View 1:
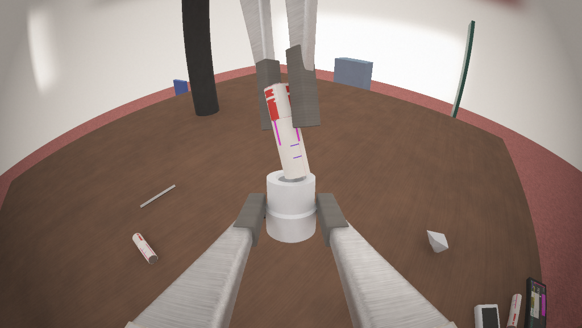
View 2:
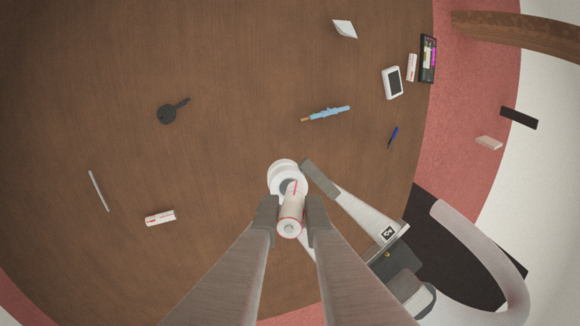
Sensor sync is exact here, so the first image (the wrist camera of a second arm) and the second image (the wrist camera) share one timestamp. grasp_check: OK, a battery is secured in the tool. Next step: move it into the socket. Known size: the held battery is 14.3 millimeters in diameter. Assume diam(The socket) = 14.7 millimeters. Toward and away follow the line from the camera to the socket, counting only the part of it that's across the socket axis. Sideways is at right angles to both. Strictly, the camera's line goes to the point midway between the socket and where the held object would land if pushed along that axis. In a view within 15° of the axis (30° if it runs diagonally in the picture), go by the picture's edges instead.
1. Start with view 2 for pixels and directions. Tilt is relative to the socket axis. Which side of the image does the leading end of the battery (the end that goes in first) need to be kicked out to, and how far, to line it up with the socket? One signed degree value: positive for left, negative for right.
14°
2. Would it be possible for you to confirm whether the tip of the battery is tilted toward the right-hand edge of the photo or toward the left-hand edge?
It is tilted toward the right-hand edge.
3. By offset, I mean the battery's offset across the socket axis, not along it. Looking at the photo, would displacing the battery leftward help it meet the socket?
Yes
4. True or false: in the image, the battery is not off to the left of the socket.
True
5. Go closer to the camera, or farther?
Closer.
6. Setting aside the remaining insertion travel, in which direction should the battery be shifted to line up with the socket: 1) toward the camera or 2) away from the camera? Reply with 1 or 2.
1
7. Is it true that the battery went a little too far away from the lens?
Yes
